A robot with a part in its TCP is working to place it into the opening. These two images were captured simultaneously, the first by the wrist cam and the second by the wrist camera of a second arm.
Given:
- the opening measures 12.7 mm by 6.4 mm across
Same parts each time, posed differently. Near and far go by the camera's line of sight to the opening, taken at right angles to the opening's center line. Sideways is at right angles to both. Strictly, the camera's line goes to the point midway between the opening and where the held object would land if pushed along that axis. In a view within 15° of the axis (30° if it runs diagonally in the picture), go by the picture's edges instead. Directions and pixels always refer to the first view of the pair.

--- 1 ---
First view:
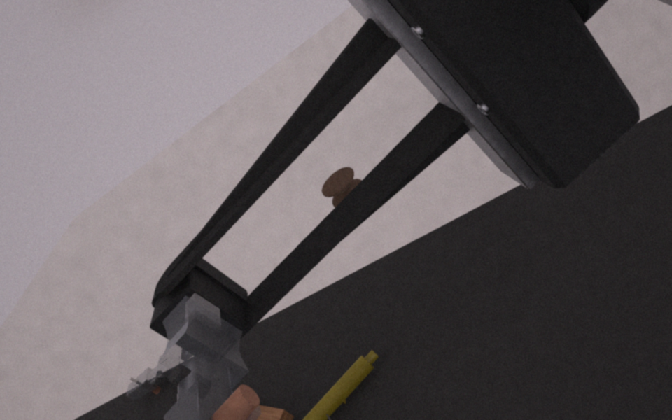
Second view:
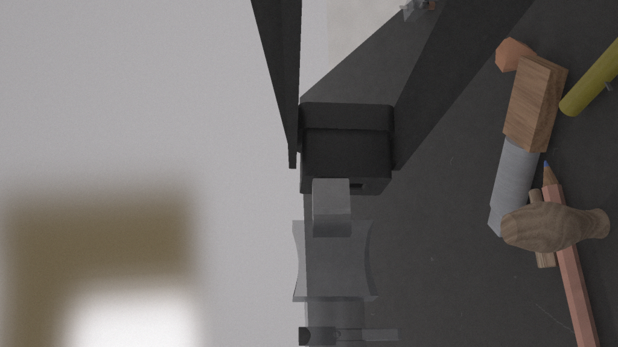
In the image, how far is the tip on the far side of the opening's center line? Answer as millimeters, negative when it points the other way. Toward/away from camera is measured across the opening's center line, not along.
-9.8
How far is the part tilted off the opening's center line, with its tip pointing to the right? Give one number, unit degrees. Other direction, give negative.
-3.6
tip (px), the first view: (202, 305)

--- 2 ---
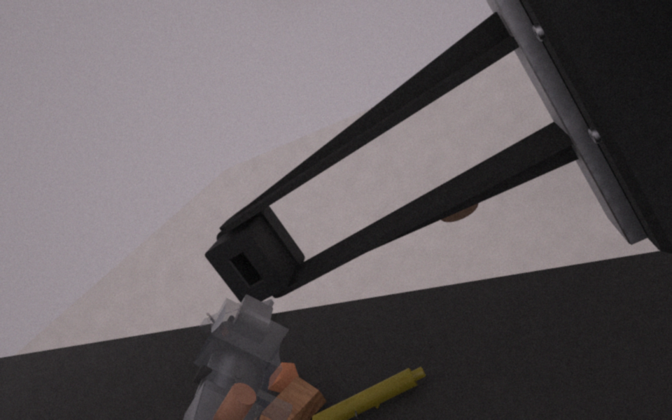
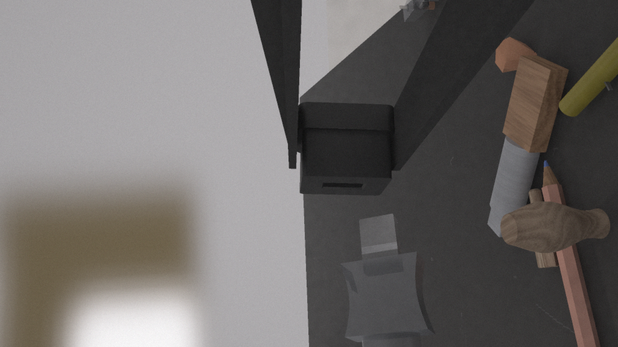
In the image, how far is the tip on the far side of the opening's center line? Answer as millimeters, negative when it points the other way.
3.1
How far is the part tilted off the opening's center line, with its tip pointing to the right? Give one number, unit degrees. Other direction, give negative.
-6.0
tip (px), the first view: (256, 305)

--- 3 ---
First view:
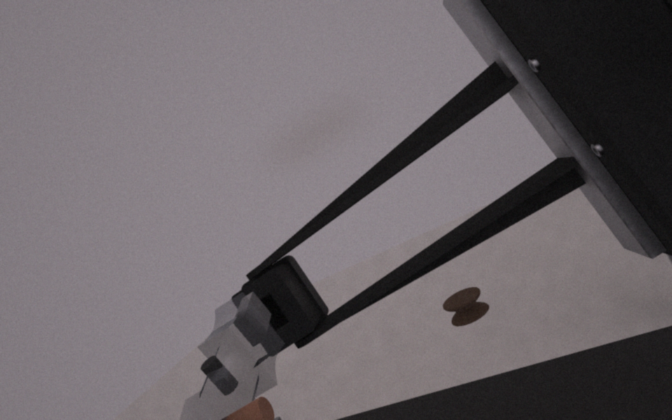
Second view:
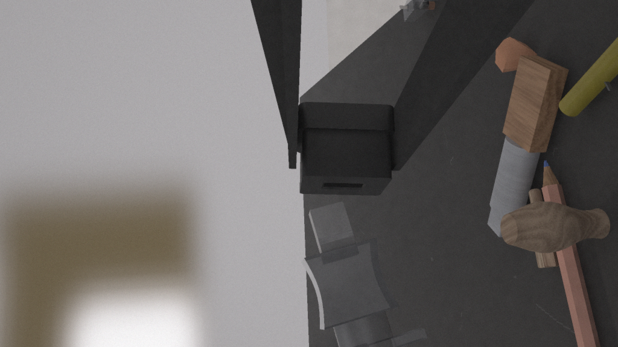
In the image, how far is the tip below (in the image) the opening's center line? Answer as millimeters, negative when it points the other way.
-4.5
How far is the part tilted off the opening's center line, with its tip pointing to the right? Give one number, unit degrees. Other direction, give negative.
-8.1
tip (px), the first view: (256, 305)

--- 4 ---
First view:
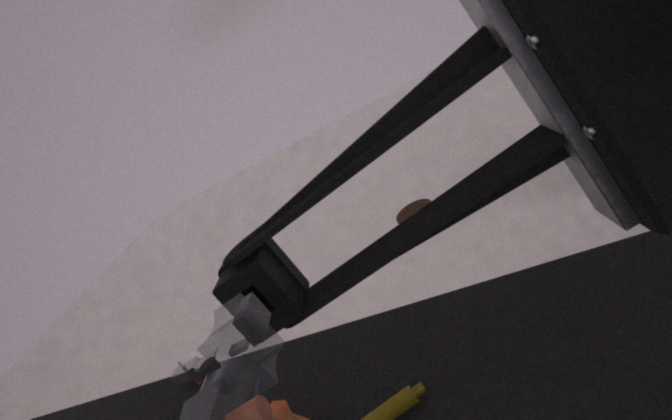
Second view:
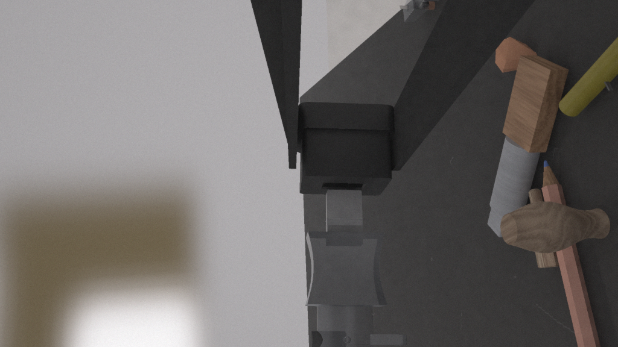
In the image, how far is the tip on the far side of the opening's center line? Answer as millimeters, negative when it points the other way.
0.0
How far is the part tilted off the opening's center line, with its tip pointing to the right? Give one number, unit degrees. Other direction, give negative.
0.0
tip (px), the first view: (256, 305)

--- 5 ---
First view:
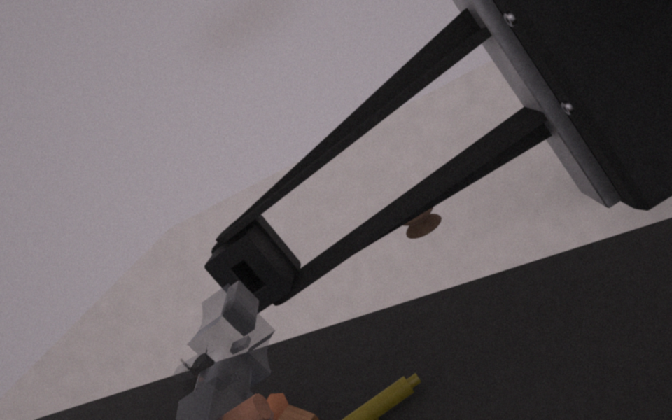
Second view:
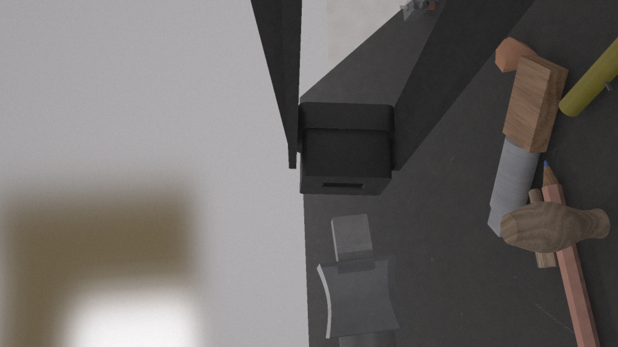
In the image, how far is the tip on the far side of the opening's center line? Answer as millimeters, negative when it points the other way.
1.2
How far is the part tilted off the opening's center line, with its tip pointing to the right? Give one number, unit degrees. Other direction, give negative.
-7.0
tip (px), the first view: (244, 293)

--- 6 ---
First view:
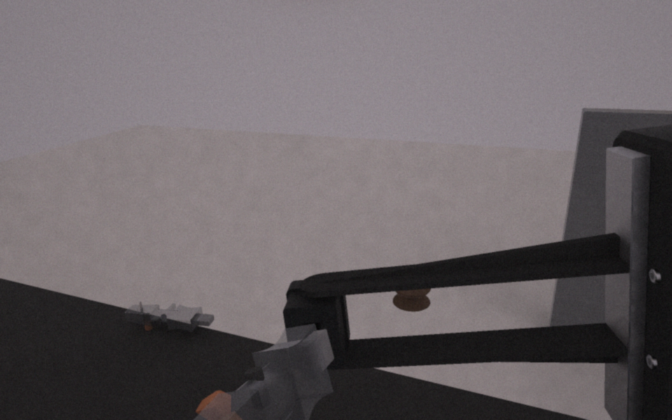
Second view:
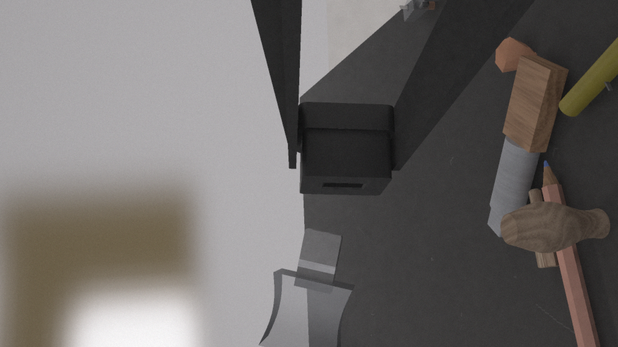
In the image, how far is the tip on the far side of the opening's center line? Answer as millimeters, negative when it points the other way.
-8.7
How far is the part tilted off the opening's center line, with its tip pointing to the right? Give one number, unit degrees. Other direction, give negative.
17.2
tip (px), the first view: (324, 344)
